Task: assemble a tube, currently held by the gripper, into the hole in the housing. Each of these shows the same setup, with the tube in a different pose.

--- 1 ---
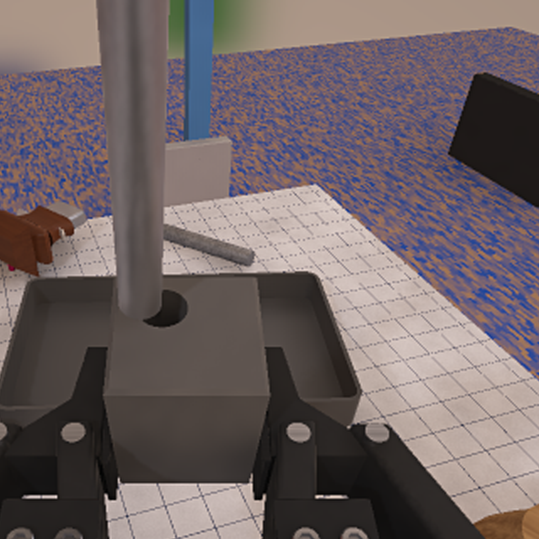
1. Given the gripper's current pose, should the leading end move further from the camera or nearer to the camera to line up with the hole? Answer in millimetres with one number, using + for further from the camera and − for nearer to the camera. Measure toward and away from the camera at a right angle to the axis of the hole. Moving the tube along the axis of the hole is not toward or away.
-1.2

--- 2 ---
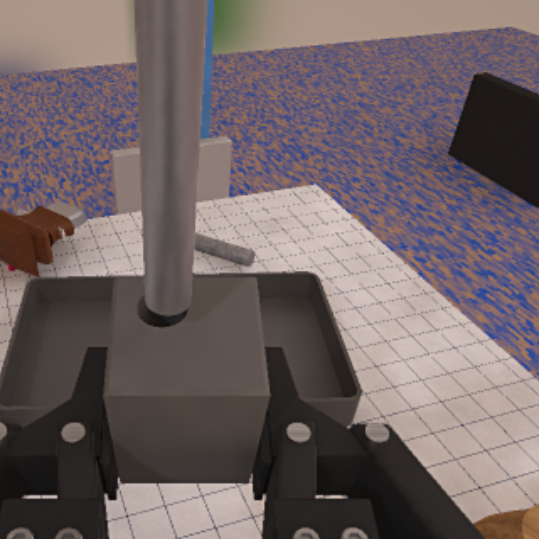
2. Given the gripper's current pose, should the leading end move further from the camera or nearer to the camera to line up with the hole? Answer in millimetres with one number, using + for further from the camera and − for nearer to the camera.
4.1

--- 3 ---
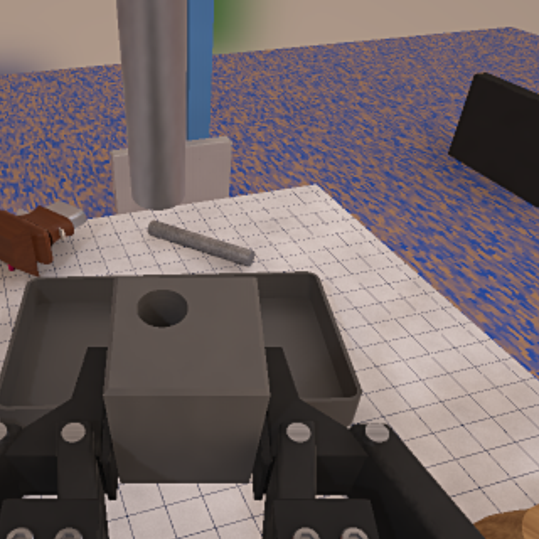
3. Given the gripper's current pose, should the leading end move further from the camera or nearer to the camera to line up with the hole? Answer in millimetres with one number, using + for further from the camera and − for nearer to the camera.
0.0

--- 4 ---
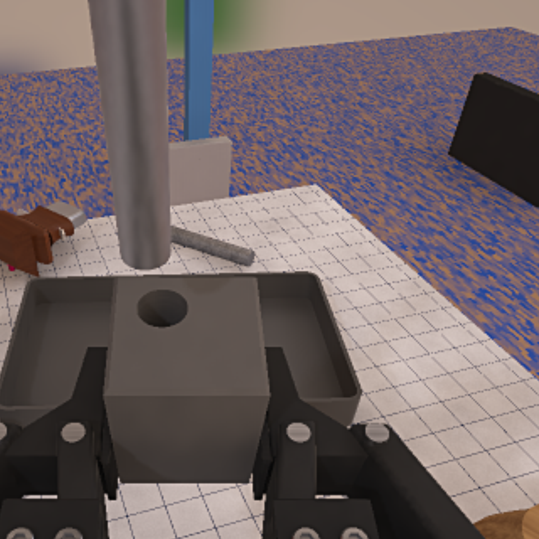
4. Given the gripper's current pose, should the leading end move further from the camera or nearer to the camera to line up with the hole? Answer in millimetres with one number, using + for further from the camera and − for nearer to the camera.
4.4

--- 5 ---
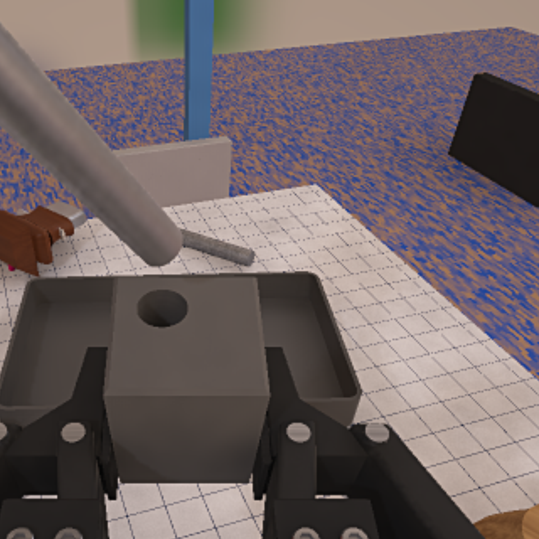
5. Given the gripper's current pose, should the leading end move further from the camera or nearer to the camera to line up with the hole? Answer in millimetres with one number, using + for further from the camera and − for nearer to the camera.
-2.1

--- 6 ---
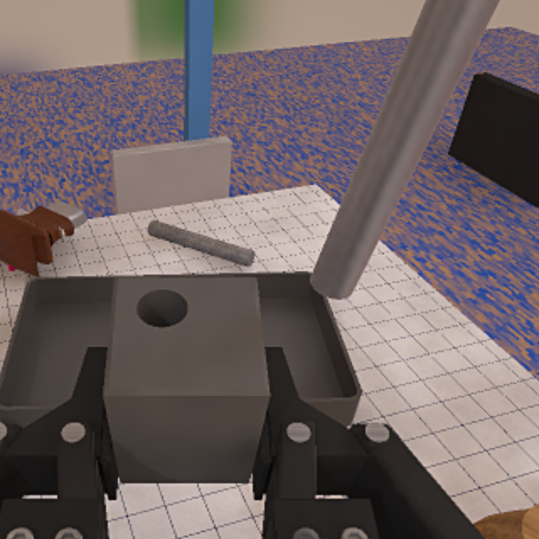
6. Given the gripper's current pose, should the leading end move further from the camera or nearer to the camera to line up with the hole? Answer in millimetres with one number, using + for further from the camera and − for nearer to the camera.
-6.4

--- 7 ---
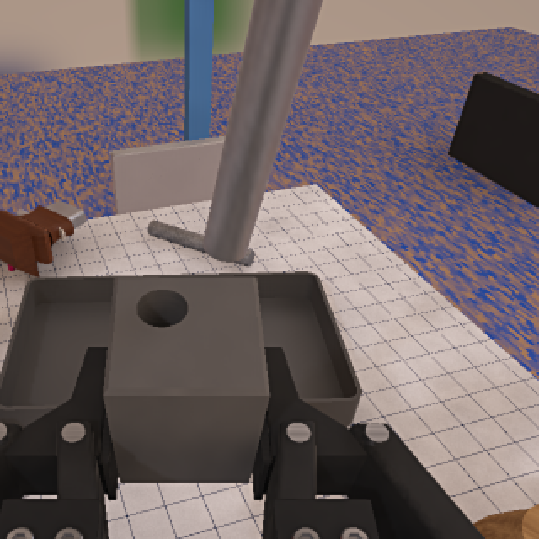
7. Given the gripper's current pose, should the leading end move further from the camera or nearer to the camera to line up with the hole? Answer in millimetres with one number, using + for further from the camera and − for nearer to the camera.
-6.5

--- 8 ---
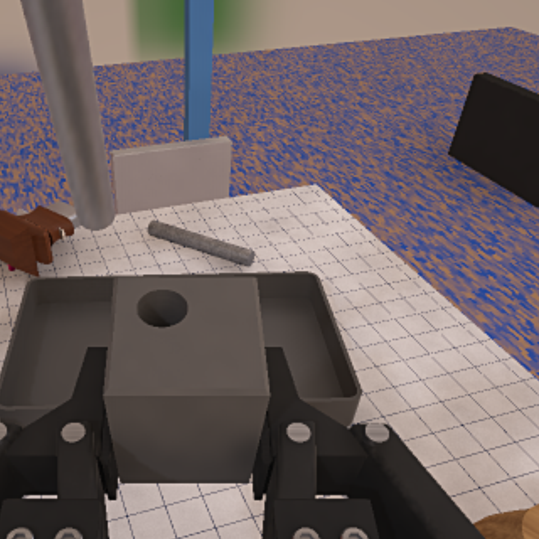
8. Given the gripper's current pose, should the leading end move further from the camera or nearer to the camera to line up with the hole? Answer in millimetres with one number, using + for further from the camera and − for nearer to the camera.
-27.5
